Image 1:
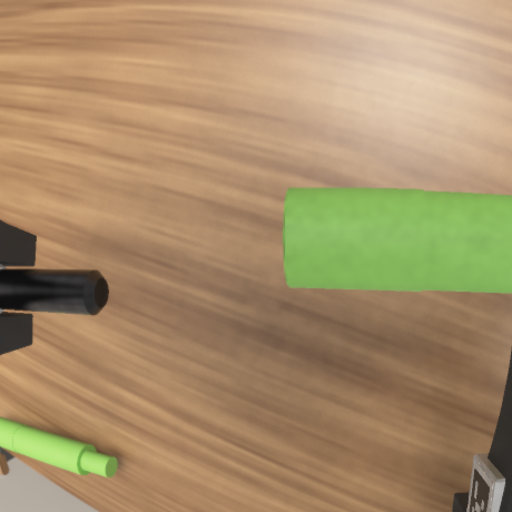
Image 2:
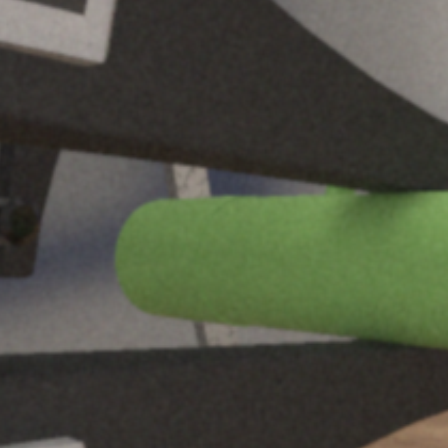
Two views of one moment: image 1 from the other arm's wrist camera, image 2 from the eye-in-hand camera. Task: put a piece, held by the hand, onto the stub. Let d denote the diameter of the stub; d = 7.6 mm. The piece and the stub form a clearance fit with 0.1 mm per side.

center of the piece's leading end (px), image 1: (289, 237)
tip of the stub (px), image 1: (101, 292)
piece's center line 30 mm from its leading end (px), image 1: (478, 242)
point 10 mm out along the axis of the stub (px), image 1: (158, 295)
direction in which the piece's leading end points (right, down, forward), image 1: [-0.95, -0.03, 0.32]
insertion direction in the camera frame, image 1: [-0.95, -0.04, 0.31]
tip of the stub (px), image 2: (23, 220)
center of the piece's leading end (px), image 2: (162, 258)
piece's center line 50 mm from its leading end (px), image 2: (424, 269)
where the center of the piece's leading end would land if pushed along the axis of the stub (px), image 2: (74, 253)
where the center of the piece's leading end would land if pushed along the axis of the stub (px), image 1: (117, 237)
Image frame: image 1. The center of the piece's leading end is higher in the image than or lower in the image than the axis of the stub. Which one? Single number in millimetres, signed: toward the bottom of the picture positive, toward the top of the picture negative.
-9.4
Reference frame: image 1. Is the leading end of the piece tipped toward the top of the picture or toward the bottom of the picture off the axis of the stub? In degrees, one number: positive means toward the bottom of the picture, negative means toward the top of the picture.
0
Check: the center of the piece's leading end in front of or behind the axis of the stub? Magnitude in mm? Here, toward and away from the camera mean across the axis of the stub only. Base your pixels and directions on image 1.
behind, 5.2 mm
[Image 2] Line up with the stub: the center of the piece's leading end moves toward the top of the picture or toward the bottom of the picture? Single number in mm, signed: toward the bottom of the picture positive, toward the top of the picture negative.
-4.9
